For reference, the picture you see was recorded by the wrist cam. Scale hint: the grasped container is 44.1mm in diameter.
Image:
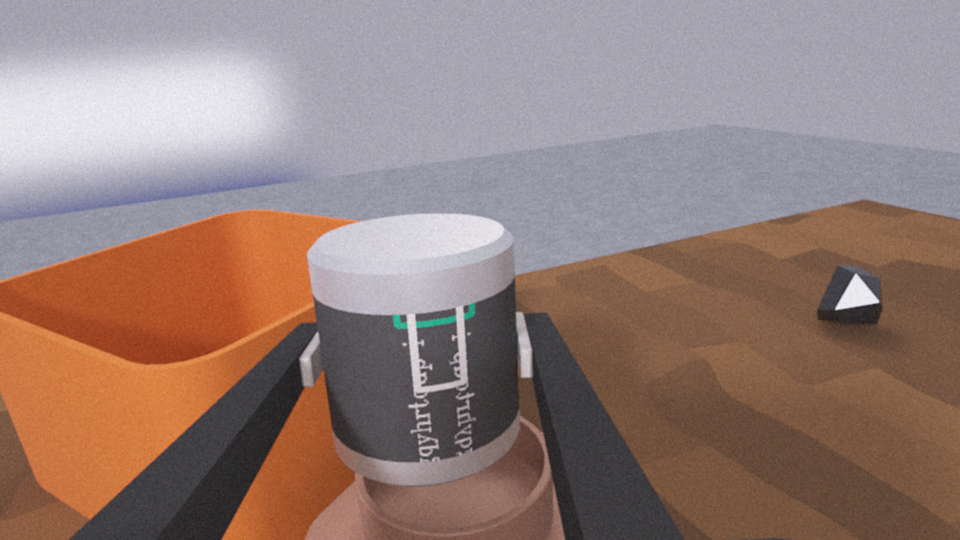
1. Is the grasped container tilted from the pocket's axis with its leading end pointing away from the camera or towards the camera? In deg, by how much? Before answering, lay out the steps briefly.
If it were straight, the grasped container would be seen about 54° from end-on
It's seen about 57° from end-on
Its upper end leans 57 - 54 = 3° away from the camera, so its leading end points towards the camera
Final answer: towards, 3 degrees

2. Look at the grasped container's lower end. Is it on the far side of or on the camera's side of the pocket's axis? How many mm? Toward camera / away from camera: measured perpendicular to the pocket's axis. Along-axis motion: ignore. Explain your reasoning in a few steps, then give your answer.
Leading end at [428, 432], pocket at [453, 458]
Gap along the axis ≈ 11.2 mm
Pushed straight in, it lands at [432, 469]
Its miss has a component of 8.7 px towards the camera
Scale that way ≈ 2.64 px/mm
Offset = 8.7 / 2.64 = 3.3 mm
Final answer: camera's side, 3.3 mm
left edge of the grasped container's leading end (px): [344, 441]
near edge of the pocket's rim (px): [462, 526]
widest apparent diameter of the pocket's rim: 182 px
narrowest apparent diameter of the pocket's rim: 120 px
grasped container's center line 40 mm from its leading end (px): [414, 274]
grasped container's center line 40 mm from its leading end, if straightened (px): [411, 278]
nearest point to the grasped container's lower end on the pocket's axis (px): [450, 421]
